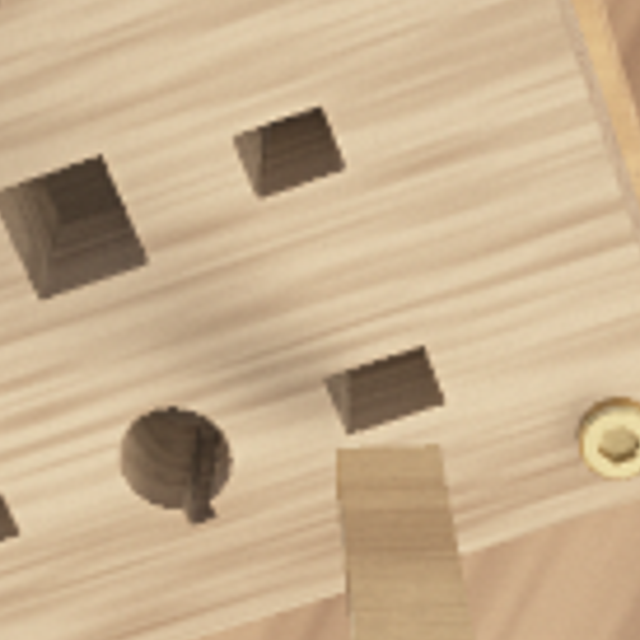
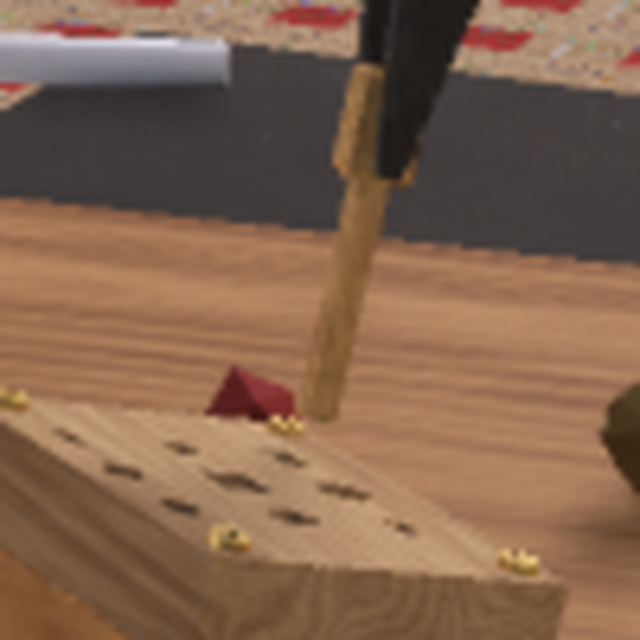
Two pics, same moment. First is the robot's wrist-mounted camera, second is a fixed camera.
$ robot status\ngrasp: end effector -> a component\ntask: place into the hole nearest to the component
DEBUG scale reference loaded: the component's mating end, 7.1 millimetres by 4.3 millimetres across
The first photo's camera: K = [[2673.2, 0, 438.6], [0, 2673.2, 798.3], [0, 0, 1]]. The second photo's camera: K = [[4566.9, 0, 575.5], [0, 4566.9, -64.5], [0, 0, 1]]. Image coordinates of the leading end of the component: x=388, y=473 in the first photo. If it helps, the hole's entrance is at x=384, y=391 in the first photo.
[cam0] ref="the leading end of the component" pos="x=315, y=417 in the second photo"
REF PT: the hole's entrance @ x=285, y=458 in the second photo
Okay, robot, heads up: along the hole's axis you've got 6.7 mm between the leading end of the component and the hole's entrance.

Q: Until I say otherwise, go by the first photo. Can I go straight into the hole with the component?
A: Not yet. Swing the component's rear end 5° left, pivoting on its tip. Twist it 20° counterclockwise, as seen from its rear end. Move the component 3.0 mm closer to the camera. Then push it straight in.
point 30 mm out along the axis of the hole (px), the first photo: x=376, y=605
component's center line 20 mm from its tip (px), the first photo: x=408, y=620
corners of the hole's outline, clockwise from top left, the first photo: x=322, y=378, x=423, y=344, x=446, y=403, x=346, y=436
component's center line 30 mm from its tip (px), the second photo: x=361, y=217
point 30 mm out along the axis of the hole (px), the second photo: x=335, y=260
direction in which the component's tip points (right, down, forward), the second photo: [-0.22, 0.97, 0.01]
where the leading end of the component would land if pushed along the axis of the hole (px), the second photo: x=304, y=461
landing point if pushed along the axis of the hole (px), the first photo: x=389, y=429

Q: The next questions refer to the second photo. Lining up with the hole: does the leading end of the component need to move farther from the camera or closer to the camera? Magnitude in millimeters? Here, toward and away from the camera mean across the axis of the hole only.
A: closer, 1.1 mm

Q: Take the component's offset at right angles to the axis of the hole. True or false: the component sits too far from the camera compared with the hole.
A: True
